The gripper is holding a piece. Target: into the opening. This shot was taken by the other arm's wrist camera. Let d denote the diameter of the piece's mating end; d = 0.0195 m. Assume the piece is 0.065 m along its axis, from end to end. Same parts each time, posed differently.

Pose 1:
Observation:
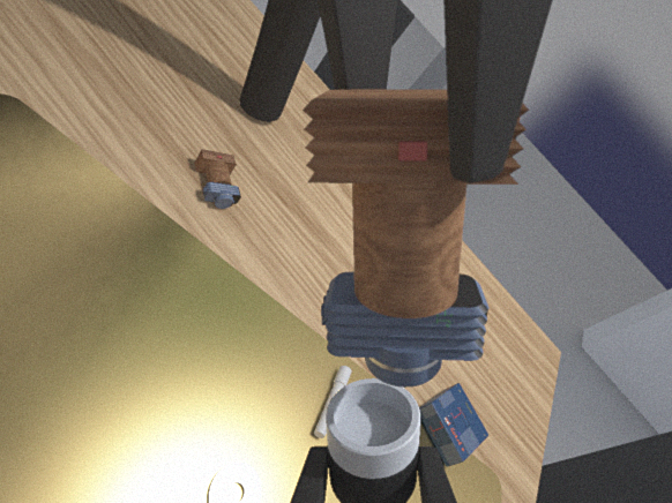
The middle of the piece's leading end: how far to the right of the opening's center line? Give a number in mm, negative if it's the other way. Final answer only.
+7.6

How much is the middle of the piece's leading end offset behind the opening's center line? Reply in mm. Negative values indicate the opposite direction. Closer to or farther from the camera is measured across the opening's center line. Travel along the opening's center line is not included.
+2.4

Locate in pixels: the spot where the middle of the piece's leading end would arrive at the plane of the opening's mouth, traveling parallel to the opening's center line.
[401, 405]

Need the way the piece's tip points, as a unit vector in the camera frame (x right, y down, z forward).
[0.01, 0.92, 0.39]

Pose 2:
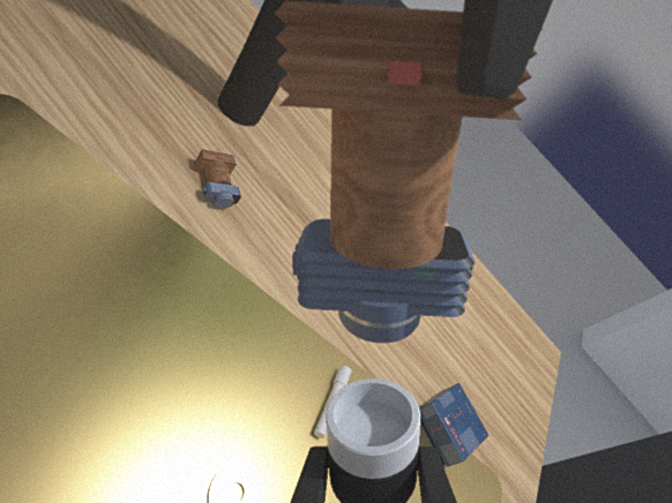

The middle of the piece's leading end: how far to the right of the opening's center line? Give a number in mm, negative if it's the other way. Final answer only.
+1.6

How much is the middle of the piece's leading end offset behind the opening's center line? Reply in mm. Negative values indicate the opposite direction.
+0.9

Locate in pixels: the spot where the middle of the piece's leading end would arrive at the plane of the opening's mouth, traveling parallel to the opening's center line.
[378, 409]

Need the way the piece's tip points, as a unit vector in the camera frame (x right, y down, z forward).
[-0.05, 0.88, 0.46]

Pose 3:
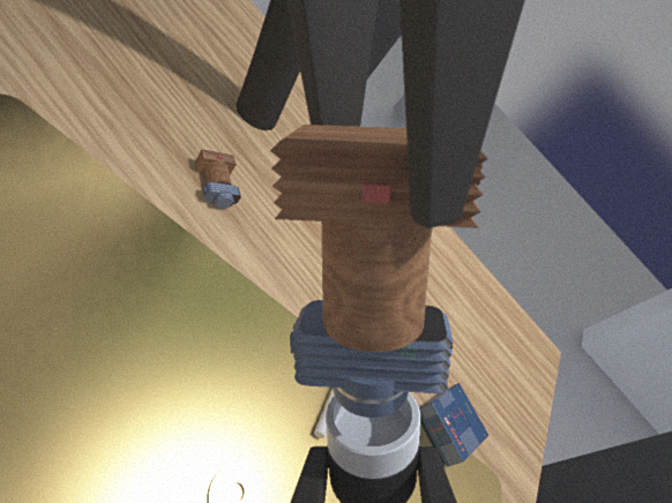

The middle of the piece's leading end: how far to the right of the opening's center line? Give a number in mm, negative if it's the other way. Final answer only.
-0.5

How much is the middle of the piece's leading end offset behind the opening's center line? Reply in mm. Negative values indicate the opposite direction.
+0.2

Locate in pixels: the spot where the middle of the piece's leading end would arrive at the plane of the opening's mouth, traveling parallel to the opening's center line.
[370, 411]

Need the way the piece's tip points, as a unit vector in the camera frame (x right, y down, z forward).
[-0.03, 0.93, 0.37]

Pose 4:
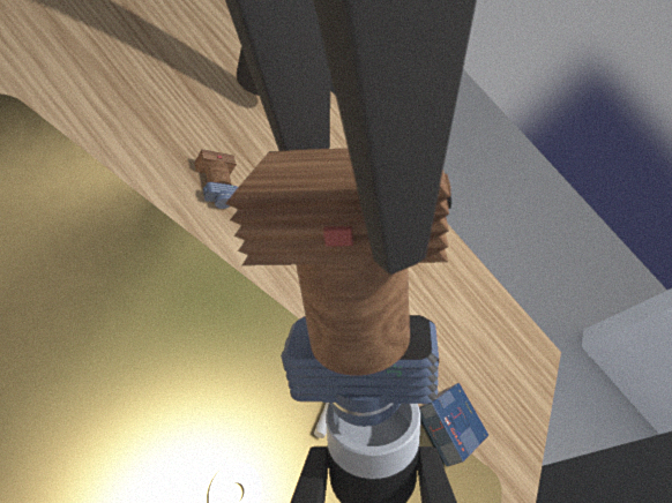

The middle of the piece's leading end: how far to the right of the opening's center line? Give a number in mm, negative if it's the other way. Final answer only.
-1.7

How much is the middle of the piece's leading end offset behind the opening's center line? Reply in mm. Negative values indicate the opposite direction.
+2.5

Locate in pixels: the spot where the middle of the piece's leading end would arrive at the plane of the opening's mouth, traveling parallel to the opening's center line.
[366, 404]

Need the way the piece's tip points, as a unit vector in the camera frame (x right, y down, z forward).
[0.07, 0.87, 0.48]

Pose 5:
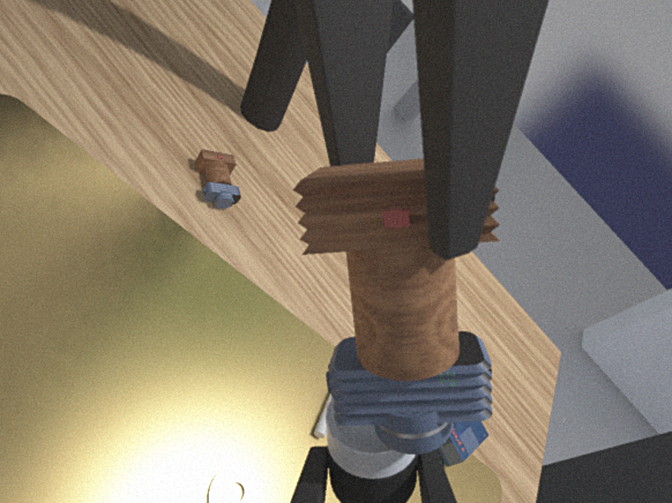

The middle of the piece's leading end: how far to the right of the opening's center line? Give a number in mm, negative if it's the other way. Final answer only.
+10.5

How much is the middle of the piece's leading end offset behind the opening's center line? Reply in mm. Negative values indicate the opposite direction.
-5.2

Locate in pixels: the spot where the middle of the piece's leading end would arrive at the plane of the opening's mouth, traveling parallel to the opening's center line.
[413, 430]

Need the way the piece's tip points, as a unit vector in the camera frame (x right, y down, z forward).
[0.09, 0.97, 0.25]

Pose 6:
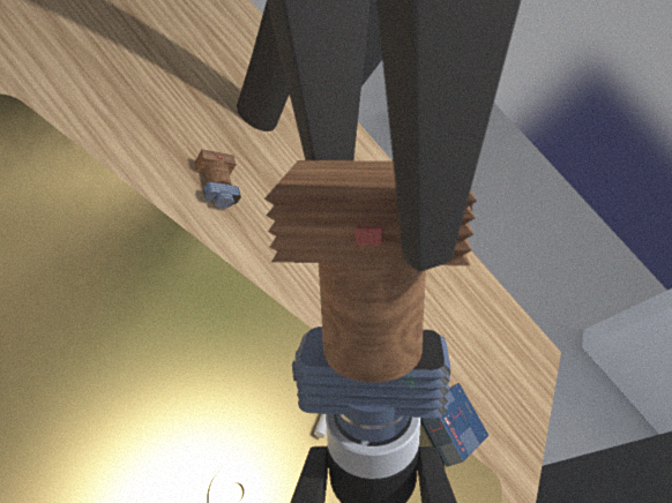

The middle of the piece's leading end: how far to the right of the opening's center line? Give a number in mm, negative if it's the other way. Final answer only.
0.0

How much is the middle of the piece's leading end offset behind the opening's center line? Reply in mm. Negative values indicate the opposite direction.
0.0

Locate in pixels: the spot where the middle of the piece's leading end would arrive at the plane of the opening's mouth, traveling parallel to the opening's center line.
[372, 411]

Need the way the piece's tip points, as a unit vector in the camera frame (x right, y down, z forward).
[0.01, 0.92, 0.39]

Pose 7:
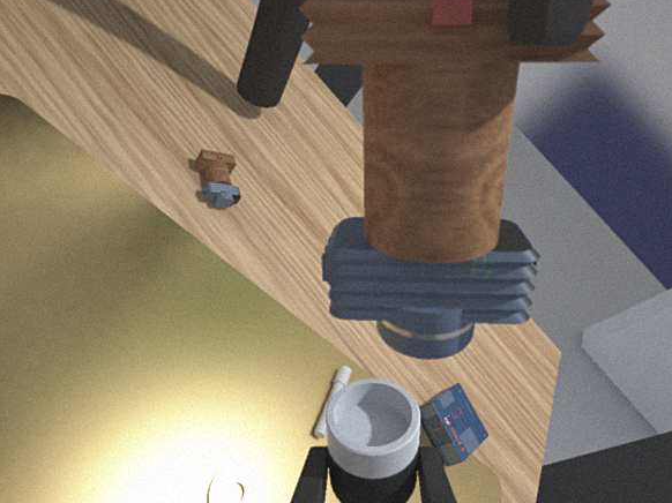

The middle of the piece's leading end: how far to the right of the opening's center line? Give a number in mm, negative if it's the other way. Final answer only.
+11.3

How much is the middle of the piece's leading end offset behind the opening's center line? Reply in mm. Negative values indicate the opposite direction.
-11.6

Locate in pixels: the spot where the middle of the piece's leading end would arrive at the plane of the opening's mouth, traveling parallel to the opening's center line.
[417, 453]

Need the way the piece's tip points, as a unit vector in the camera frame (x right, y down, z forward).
[0.01, 0.92, 0.39]

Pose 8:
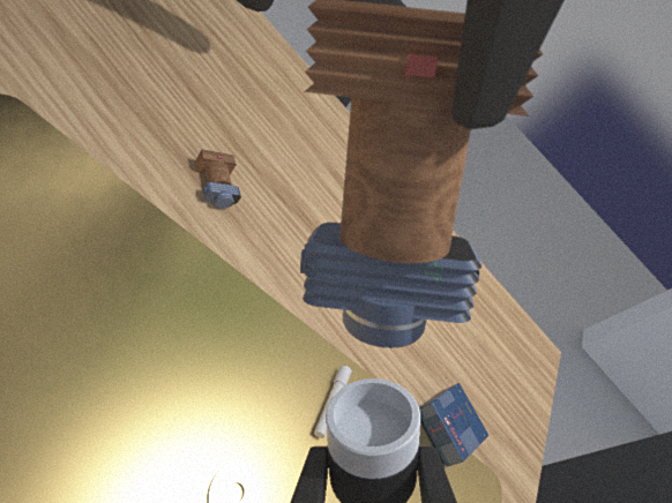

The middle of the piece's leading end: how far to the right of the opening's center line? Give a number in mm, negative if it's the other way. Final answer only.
+2.5

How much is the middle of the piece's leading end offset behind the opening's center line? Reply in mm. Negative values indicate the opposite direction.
-1.1

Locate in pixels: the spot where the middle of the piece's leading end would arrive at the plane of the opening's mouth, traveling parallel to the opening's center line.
[382, 415]

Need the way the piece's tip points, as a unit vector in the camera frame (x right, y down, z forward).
[-0.10, 0.94, 0.33]
